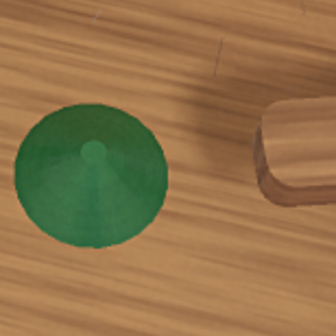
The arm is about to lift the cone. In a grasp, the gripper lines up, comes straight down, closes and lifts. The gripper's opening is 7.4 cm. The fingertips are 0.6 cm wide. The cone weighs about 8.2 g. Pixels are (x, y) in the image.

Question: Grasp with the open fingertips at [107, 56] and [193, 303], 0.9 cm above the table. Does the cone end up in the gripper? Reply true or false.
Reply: false
